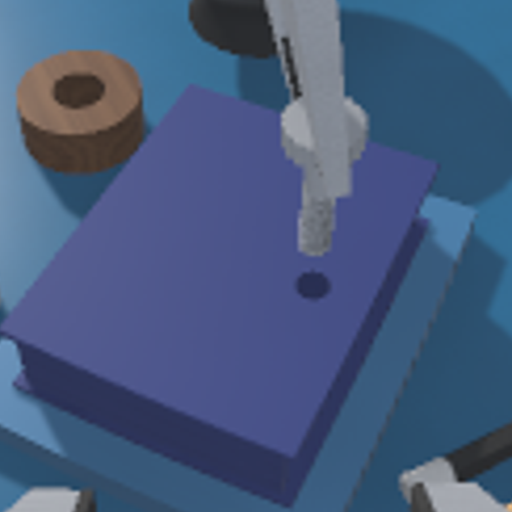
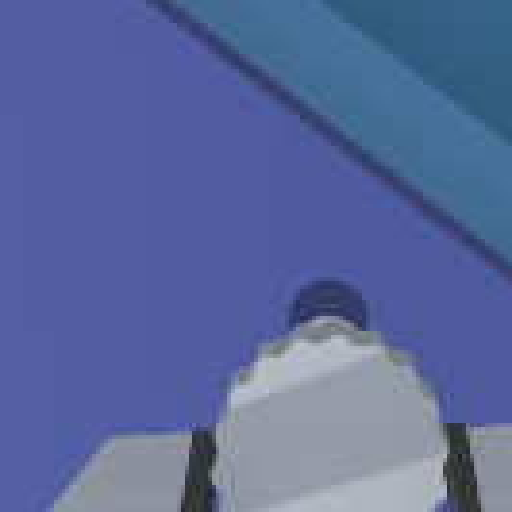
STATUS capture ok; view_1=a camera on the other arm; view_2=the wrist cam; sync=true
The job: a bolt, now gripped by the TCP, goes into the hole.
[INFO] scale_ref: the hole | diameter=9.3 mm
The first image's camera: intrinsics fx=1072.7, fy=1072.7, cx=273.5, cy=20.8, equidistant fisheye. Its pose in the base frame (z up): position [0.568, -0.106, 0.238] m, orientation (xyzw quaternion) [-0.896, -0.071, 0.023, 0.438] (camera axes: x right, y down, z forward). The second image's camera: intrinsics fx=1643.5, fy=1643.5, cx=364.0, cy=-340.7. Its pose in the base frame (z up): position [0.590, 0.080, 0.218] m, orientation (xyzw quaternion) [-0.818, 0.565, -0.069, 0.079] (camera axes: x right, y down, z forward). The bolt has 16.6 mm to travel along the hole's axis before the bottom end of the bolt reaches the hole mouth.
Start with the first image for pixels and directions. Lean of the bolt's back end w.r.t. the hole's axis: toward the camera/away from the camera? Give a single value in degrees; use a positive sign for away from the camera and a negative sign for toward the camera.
0.0
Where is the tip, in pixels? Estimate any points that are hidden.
[315, 244]
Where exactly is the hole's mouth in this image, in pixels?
[312, 285]
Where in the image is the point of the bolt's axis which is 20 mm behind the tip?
[319, 190]
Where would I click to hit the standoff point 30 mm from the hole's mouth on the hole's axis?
[318, 208]
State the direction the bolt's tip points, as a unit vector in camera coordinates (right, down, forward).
[-0.02, 0.79, 0.62]
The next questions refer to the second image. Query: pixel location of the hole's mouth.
[328, 321]
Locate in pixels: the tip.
[328, 353]
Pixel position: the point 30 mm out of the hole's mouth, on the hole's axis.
[328, 379]
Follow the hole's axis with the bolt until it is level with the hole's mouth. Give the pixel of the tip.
[328, 324]
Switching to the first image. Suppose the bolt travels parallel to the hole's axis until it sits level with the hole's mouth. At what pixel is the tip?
[312, 285]
